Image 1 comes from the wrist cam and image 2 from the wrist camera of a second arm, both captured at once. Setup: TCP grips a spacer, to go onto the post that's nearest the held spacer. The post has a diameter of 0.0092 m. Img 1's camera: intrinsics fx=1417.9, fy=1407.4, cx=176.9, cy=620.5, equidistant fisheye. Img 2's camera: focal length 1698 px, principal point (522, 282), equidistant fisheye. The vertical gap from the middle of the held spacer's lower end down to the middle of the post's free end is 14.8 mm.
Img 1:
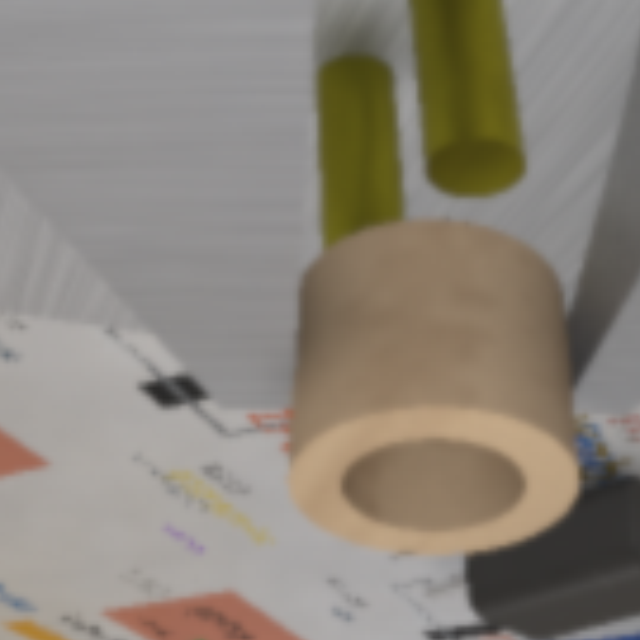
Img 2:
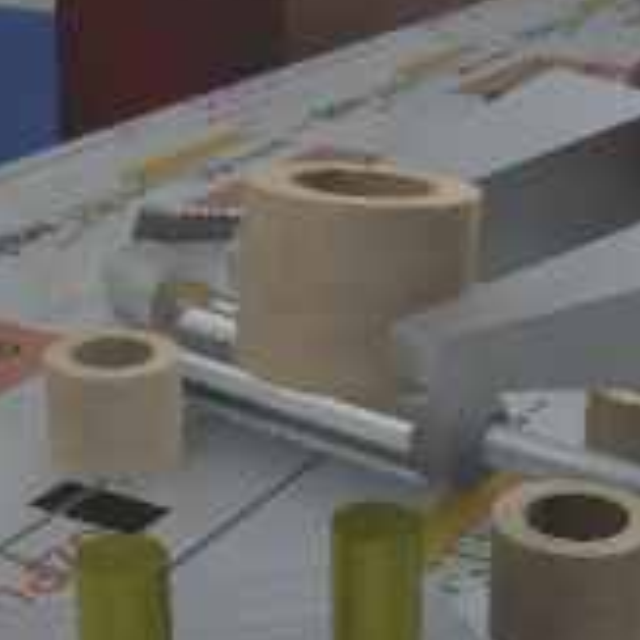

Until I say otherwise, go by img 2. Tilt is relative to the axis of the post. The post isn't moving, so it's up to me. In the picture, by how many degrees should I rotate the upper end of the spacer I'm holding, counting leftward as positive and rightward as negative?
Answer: 3°

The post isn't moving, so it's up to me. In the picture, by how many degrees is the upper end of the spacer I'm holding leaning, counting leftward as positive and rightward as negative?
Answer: -3°

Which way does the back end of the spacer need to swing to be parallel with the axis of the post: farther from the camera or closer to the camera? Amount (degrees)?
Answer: closer, 6°

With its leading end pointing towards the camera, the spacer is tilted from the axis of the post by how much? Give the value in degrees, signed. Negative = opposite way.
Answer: +6

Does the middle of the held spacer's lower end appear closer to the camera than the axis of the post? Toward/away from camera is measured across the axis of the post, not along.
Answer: no

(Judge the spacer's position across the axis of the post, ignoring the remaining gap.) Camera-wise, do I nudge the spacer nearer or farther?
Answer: nearer

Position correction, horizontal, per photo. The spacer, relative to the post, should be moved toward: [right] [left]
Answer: Right

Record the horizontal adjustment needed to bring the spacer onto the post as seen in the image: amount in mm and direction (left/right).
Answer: 2.9 mm right
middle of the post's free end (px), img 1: (475, 169)
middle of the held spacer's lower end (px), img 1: (429, 304)
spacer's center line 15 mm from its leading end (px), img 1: (433, 454)
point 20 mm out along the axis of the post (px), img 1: (494, 360)
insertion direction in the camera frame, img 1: [0.02, -0.95, 0.32]
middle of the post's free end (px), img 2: (377, 521)
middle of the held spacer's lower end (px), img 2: (349, 365)
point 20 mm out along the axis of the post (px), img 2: (380, 331)
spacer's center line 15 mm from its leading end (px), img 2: (360, 214)
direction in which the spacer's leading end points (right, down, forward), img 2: [-0.09, 0.97, 0.22]
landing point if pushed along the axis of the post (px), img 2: (348, 501)
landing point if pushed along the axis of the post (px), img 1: (418, 165)

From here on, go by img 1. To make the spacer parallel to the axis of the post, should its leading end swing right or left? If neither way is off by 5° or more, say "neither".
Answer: neither

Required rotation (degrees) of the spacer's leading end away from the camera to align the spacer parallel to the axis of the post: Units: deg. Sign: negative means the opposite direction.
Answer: -6

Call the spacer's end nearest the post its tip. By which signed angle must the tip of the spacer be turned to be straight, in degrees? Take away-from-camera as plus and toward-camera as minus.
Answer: -6°
